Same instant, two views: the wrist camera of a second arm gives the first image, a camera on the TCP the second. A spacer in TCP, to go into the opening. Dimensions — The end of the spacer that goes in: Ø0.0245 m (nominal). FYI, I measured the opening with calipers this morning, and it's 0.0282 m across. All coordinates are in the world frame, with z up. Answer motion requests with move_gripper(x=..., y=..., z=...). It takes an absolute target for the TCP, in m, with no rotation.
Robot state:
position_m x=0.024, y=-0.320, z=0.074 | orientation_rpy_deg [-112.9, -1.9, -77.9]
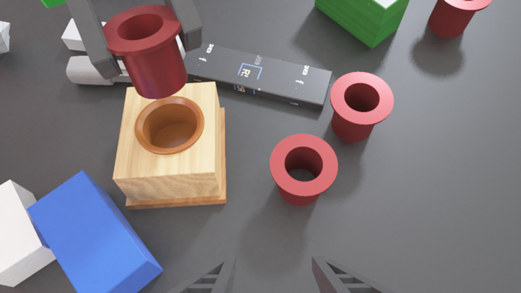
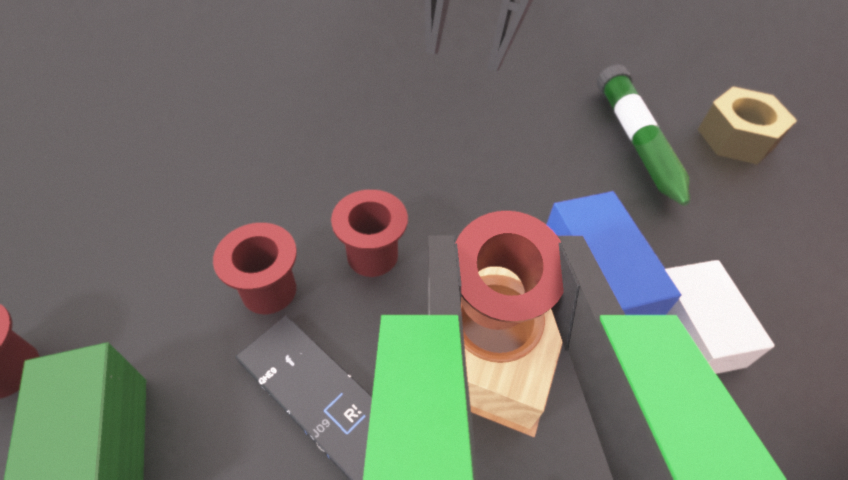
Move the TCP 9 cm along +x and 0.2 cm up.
move_gripper(x=0.114, y=-0.320, z=0.076)
